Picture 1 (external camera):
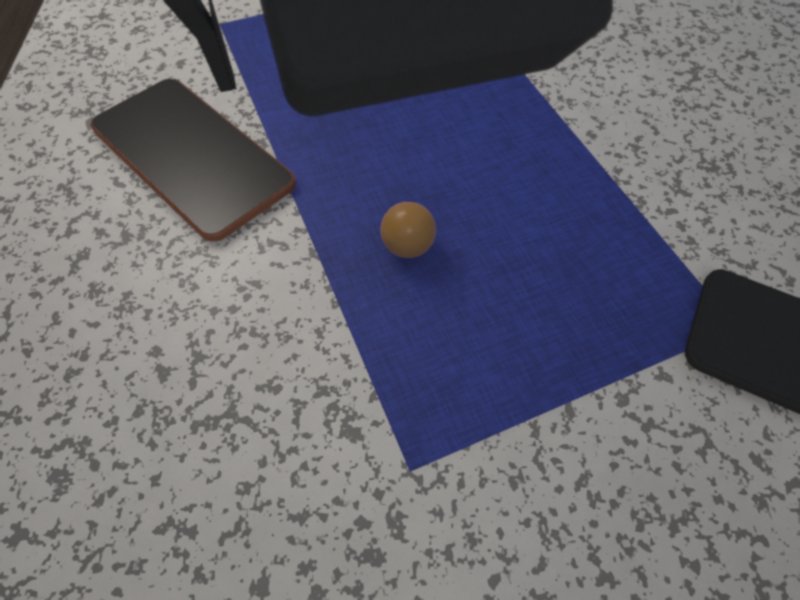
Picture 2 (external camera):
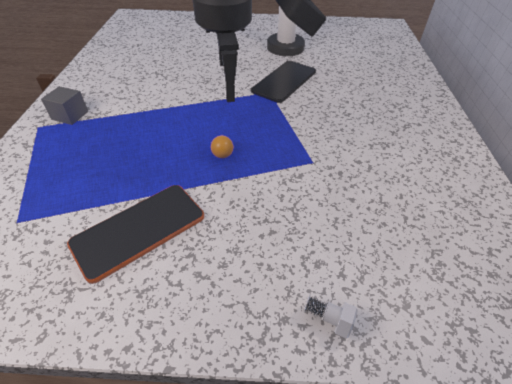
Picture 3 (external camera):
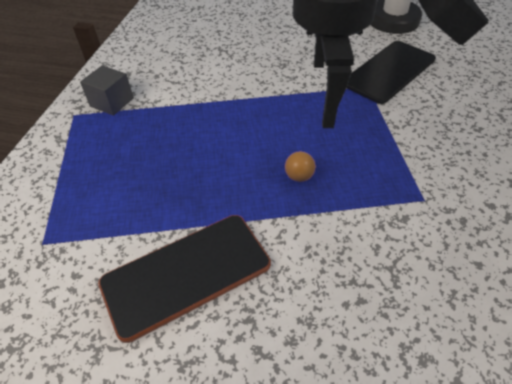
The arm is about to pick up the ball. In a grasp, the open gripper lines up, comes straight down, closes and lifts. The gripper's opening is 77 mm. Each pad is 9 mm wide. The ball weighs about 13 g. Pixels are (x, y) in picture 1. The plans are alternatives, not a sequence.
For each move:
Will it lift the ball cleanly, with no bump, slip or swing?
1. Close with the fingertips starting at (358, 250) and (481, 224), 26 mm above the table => No.
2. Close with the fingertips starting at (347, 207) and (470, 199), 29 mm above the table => No.
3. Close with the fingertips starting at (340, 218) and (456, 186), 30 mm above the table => No.
